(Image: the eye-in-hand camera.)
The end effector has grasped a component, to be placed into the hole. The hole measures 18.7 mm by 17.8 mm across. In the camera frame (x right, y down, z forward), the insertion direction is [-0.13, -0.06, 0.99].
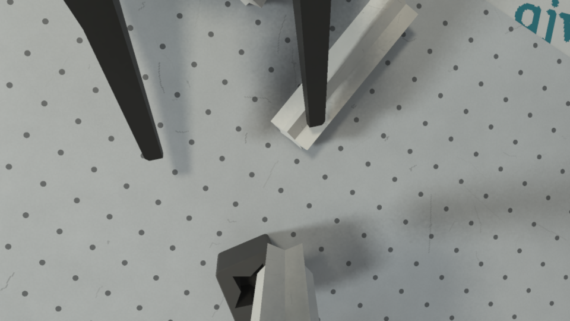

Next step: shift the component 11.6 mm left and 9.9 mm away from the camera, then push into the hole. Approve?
No. Swing the component's back end 9 deg right and 6 deg towards the camera, pivoting on its leading end. Turn it 21 deg counterclockwise, as seen from its back end. Then make that move, and guide it straight in.
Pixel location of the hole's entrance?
(256, 289)
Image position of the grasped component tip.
(284, 265)
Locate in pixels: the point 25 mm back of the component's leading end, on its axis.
(284, 307)
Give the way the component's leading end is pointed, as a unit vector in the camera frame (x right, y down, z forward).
[0.00, -0.20, 0.98]
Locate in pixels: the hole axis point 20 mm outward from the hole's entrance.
(260, 314)
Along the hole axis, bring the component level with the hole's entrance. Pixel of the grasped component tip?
(280, 254)
